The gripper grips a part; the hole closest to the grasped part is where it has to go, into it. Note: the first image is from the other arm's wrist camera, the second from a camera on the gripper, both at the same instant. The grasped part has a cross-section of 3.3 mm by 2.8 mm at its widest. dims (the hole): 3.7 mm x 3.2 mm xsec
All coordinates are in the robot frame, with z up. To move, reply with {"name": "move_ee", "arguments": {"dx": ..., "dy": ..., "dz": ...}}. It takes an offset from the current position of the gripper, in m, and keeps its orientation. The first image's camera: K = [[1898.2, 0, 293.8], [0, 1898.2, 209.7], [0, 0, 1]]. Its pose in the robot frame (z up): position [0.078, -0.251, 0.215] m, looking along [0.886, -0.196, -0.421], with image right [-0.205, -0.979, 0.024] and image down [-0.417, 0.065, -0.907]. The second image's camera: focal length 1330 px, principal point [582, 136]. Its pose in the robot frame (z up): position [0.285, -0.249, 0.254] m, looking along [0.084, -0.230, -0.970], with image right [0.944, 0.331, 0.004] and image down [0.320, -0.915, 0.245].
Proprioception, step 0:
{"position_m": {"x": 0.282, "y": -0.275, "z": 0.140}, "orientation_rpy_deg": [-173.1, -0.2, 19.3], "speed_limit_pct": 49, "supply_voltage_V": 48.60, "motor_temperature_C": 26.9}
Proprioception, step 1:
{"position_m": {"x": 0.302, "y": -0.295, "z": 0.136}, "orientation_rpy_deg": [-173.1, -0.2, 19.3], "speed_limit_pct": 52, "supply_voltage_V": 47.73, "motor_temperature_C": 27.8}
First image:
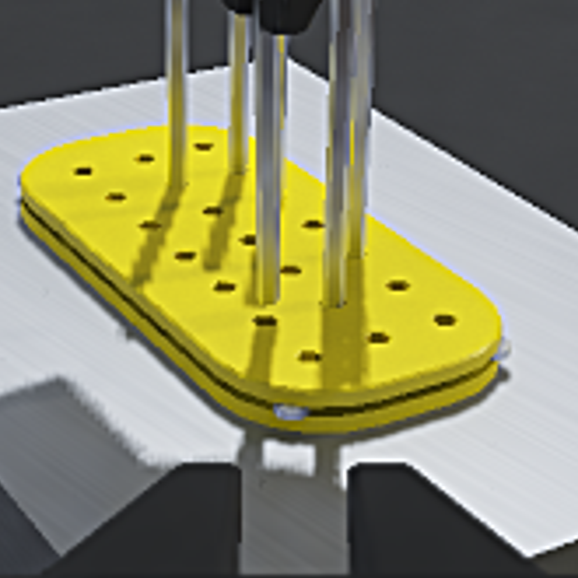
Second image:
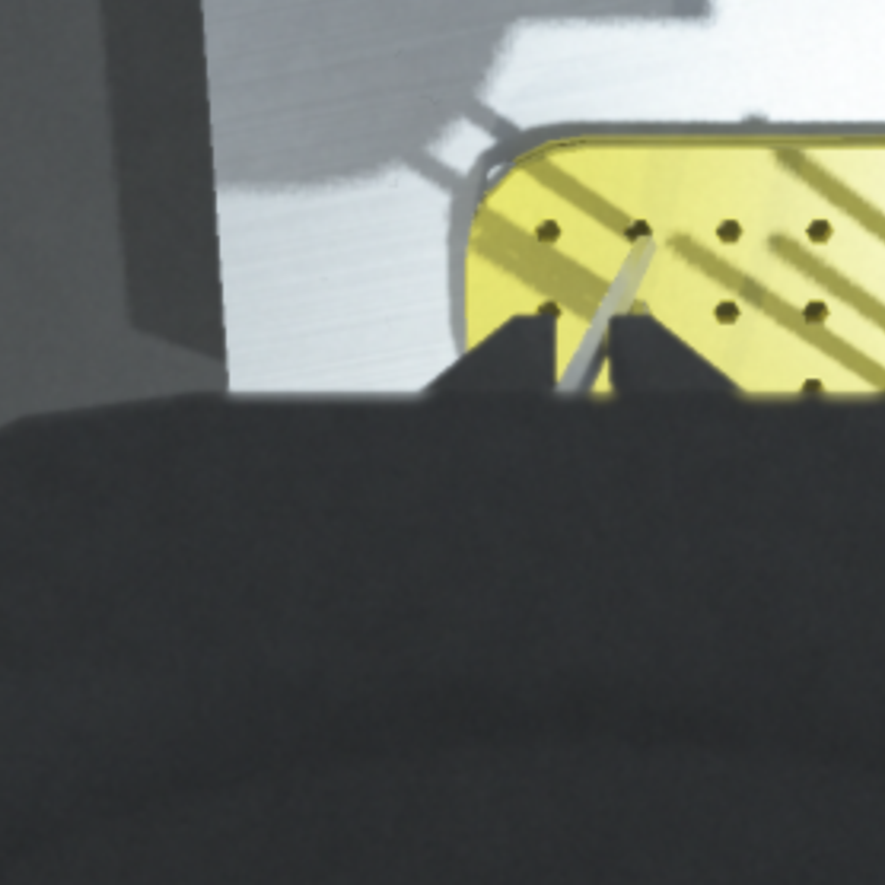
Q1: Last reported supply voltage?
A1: 47.73 V
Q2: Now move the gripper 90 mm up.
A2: {"name": "move_ee", "arguments": {"dx": 0.000, "dy": 0.000, "dz": 0.090}}
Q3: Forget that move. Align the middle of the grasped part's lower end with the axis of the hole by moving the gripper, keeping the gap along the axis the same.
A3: {"name": "move_ee", "arguments": {"dx": -0.001, "dy": 0.001, "dz": 0.000}}
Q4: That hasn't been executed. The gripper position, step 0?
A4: {"x": 0.282, "y": -0.275, "z": 0.140}
